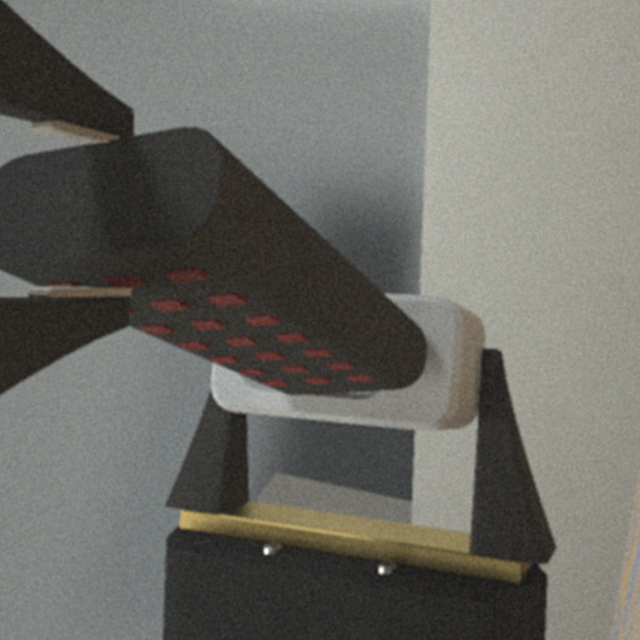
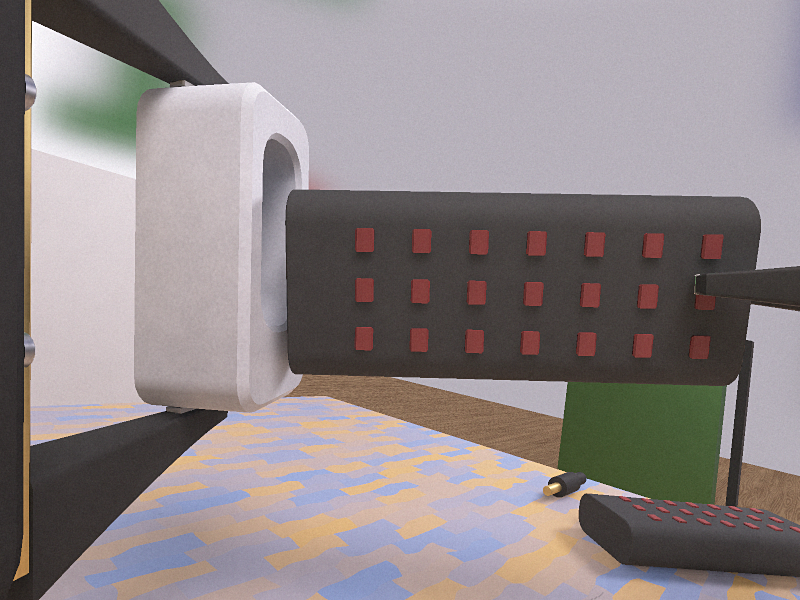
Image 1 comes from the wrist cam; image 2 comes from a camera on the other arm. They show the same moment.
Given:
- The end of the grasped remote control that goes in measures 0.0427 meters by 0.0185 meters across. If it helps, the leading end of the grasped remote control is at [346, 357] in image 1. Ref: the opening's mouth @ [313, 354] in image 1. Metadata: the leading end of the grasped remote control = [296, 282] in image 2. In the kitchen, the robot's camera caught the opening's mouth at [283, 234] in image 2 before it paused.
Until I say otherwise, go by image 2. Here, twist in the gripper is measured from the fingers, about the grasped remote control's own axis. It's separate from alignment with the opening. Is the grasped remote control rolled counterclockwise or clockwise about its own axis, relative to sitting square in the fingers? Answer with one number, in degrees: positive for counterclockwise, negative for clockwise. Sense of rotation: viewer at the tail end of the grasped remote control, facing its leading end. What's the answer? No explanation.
8

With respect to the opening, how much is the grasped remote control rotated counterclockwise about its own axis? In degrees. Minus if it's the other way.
8

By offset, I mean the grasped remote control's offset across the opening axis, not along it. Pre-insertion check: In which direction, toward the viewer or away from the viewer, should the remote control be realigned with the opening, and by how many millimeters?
Away from the viewer, 1.0 mm

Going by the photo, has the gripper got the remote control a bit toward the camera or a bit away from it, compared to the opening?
A bit toward the camera, 1.0 mm.

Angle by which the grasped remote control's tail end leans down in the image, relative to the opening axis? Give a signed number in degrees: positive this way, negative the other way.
0

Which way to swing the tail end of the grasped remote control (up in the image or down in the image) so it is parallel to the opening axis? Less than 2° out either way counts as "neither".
neither

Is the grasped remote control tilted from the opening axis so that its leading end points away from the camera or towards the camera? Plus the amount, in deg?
towards, 9°

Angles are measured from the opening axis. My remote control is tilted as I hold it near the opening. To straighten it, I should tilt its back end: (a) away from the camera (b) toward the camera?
b
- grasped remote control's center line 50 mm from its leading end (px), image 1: [253, 298]
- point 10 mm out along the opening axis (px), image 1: [296, 351]
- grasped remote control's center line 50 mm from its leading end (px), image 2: [510, 287]
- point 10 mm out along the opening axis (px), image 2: [323, 235]
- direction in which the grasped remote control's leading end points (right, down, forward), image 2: [-1.00, -0.02, 0.03]
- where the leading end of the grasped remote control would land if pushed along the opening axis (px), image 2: [281, 282]
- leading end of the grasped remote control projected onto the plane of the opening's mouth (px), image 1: [352, 358]

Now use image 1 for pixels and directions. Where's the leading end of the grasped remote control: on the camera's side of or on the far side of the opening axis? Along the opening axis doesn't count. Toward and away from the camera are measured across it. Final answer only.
camera's side

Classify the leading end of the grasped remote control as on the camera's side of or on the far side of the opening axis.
camera's side
